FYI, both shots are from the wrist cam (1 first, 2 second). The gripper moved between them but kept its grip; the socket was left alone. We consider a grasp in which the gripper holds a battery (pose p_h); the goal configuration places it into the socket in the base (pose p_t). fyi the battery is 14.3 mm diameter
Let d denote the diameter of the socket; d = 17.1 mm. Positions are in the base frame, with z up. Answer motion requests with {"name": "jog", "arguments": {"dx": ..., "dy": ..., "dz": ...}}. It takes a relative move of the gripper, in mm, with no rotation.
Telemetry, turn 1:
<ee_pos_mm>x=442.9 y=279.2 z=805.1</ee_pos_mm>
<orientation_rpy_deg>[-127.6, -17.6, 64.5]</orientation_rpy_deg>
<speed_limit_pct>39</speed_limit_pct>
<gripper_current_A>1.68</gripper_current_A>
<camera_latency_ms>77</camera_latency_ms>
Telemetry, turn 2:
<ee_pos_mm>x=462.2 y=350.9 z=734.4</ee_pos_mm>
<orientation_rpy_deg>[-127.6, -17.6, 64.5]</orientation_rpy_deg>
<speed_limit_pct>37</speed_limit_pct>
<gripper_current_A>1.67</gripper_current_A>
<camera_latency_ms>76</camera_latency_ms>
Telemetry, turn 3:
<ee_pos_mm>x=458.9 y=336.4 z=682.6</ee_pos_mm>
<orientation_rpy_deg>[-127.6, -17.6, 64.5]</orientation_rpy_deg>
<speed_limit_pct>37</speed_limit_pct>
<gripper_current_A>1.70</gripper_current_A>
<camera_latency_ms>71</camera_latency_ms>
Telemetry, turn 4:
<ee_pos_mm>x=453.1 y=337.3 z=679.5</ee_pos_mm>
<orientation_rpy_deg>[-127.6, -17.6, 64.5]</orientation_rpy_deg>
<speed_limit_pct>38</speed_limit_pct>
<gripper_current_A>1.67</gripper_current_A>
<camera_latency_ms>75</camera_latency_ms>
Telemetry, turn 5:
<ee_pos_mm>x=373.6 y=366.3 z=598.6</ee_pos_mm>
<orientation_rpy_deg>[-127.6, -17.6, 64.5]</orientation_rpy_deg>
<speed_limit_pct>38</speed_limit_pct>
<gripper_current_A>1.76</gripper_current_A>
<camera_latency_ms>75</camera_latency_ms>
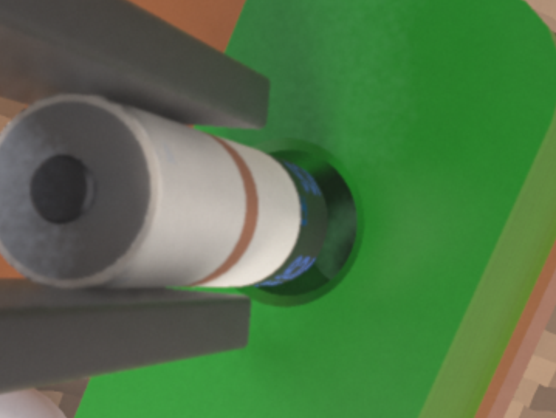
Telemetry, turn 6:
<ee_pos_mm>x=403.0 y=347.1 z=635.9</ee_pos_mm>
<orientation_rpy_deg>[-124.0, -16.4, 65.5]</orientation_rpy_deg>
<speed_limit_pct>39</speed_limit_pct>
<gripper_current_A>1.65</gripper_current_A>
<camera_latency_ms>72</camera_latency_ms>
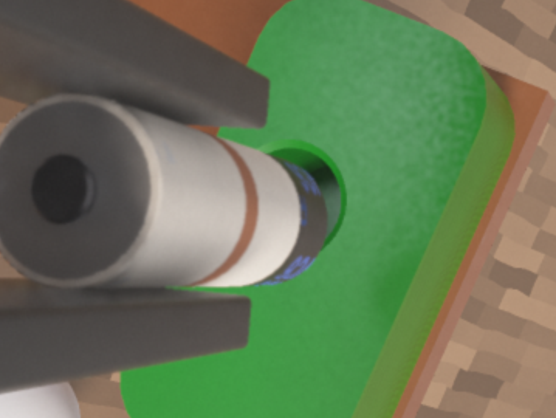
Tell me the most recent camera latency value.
72 ms

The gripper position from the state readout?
x=403.0 y=347.1 z=635.9

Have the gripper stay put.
{"name": "jog", "arguments": {"dx": 0.0, "dy": 0.0, "dz": 0.0}}
